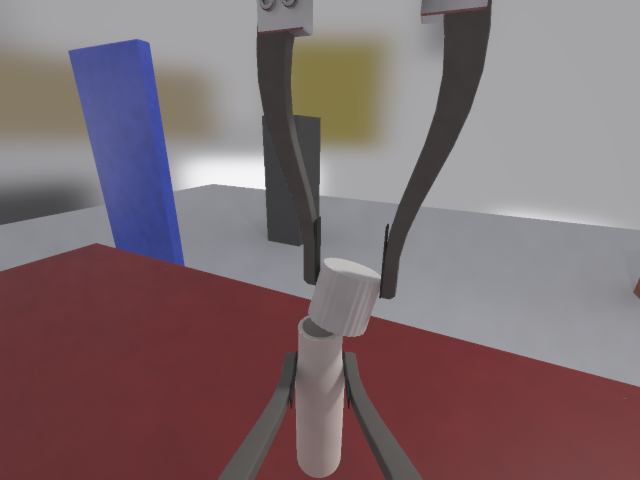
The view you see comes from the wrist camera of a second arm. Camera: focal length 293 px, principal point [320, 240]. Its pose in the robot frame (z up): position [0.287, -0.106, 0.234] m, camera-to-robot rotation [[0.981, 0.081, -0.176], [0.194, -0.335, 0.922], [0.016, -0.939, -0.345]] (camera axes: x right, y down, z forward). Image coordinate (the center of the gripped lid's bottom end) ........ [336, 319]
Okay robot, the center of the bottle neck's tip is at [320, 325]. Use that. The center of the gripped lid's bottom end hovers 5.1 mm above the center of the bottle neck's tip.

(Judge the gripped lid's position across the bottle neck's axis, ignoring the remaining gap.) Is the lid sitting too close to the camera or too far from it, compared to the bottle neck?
Too close
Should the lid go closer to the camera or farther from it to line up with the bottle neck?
Farther
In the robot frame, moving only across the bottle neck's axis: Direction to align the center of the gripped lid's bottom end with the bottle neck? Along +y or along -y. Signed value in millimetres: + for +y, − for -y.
1.0
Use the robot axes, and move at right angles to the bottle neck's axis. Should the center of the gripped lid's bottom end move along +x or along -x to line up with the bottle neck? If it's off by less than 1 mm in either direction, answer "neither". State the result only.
-x
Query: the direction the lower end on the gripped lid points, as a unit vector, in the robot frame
[-0.23, -0.19, -0.96]
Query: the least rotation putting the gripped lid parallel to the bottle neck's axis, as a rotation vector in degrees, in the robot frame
[11, -14, 0]
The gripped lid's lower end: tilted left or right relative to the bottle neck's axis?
left
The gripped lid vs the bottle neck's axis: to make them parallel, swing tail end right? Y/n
no
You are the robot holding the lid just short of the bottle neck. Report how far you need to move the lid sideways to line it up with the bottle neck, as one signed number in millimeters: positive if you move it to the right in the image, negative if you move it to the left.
-7.1 mm
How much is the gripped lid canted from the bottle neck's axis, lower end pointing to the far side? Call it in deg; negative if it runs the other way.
-9
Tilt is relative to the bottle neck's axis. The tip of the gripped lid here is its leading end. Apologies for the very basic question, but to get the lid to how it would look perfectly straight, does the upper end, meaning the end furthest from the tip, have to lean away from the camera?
No
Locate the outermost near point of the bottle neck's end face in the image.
[319, 339]
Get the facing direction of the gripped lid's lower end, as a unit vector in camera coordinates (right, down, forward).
[-0.28, 0.94, 0.20]
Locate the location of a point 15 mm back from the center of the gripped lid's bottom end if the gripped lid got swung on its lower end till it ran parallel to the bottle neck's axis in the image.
[337, 289]
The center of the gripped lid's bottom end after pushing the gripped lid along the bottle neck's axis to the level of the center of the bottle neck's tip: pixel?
[336, 329]
